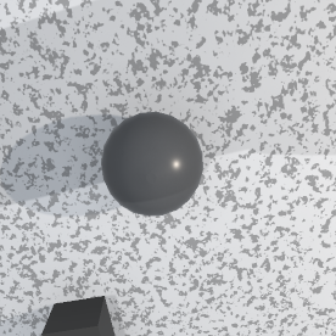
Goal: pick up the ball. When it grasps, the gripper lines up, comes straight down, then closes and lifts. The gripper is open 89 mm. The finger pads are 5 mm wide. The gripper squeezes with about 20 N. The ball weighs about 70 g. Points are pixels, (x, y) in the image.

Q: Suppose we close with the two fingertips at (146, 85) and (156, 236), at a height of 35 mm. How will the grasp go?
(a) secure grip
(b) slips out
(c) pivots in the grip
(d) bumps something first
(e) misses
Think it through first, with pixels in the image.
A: Way in: clear.
The fingers overlap it by 26 mm from their tips.
Width at the pads: 58 mm
Once gripped, the pads press on it about 10° from head-on.
Weight: about 70 g
Center of mass: (152, 165), 2 mm horizontally from the middle of where it's gripped
The pads can hold that.
Answer: a
